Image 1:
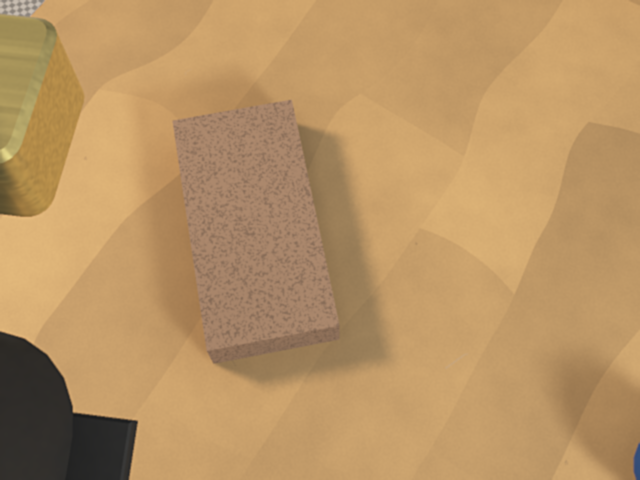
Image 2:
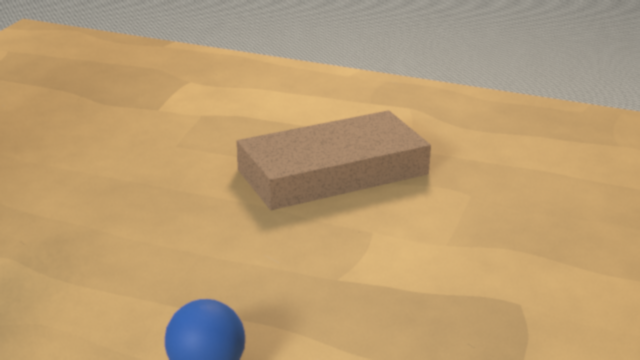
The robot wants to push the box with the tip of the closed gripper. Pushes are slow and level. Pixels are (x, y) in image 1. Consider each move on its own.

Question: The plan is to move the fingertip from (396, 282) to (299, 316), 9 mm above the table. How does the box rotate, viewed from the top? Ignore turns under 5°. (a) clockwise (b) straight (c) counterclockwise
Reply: a

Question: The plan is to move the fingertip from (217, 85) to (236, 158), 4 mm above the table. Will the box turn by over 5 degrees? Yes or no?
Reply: No

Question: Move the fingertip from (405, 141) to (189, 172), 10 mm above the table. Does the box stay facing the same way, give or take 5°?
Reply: No

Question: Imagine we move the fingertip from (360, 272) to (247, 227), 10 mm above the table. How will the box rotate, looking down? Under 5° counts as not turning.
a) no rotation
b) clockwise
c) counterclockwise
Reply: b

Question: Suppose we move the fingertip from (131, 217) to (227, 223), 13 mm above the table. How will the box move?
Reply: It slides along with almost no turn.

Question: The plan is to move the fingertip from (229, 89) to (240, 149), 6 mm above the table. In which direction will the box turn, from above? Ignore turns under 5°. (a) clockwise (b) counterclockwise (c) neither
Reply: c

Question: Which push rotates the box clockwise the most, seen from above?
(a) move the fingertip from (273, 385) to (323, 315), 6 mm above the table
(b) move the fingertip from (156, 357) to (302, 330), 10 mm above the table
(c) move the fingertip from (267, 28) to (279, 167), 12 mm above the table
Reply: (c)

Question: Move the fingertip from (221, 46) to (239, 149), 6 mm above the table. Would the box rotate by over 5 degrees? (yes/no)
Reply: no

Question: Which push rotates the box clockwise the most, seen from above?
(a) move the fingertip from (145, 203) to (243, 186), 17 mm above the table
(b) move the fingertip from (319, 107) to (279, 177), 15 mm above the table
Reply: (a)

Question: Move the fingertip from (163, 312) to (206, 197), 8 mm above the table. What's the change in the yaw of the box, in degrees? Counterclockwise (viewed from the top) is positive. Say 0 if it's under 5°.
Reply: -13
